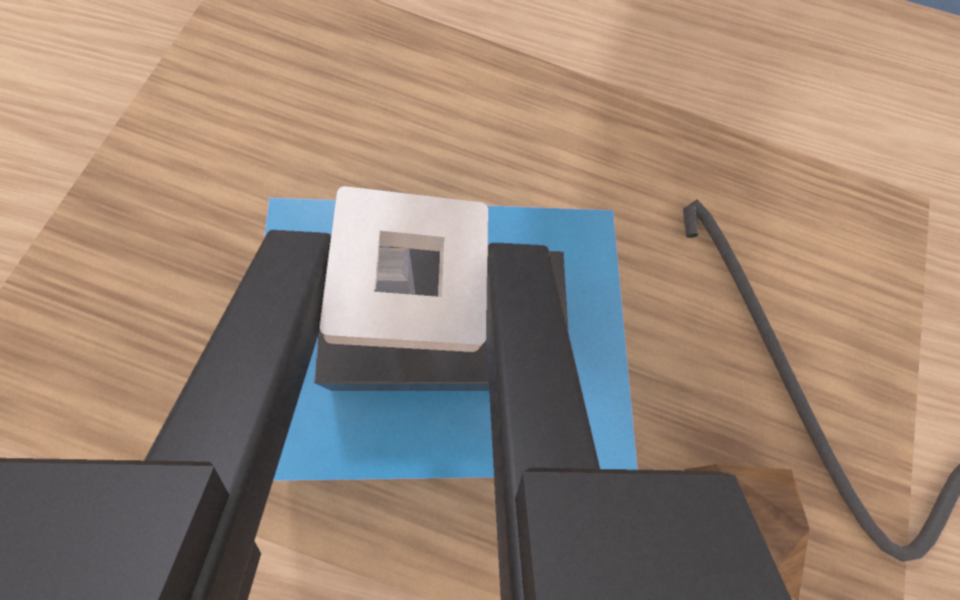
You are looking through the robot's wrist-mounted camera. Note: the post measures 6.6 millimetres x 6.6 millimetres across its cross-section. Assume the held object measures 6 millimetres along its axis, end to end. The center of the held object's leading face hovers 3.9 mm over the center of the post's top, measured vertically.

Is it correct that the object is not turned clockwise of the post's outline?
No
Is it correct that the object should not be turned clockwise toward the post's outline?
Yes
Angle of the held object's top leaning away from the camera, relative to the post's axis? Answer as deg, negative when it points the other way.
1
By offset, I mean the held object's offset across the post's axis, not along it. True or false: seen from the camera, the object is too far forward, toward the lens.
True
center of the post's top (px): [390, 262]
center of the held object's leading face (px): [408, 276]
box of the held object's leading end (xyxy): [323, 203, 481, 352]
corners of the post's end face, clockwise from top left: [378, 250], [402, 251], [401, 273], [377, 273]
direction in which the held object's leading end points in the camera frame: [-0.20, 0.31, 0.93]
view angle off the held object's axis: 21°
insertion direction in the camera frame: [-0.09, 0.28, 0.96]
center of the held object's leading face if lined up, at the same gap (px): [388, 254]
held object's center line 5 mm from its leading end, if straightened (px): [406, 266]
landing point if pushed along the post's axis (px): [409, 283]
